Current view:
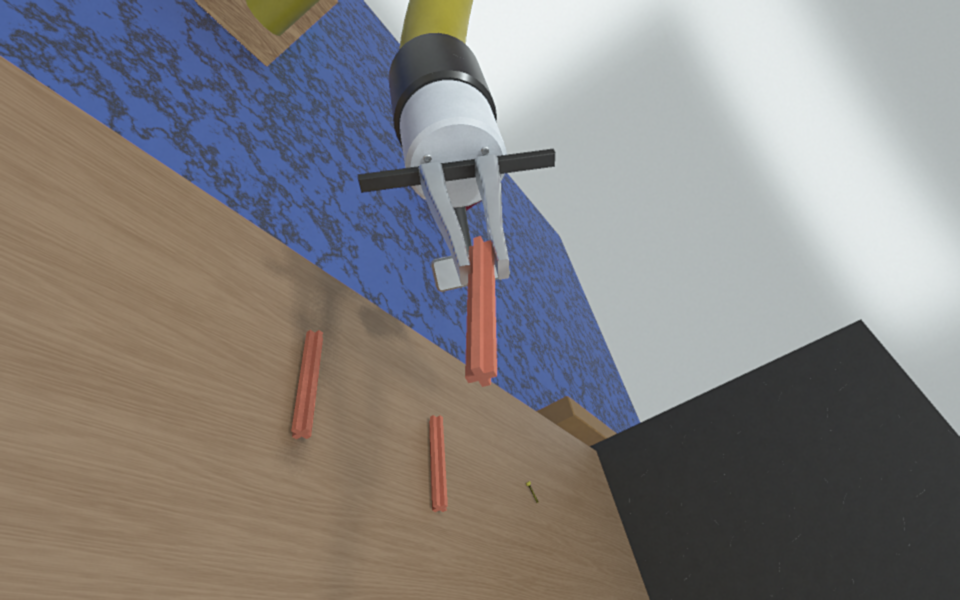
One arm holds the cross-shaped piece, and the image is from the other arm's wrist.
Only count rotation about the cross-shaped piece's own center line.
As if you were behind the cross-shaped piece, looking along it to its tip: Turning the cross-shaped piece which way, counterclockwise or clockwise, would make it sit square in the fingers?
Counterclockwise
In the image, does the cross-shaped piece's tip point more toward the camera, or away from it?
Toward
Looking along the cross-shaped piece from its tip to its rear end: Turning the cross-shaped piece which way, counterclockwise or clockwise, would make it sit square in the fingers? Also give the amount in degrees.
18° clockwise
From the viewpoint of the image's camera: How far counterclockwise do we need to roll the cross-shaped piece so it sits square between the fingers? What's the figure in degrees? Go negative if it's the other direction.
-18
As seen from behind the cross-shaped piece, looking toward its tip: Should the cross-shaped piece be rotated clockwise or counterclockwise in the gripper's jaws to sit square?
Counterclockwise
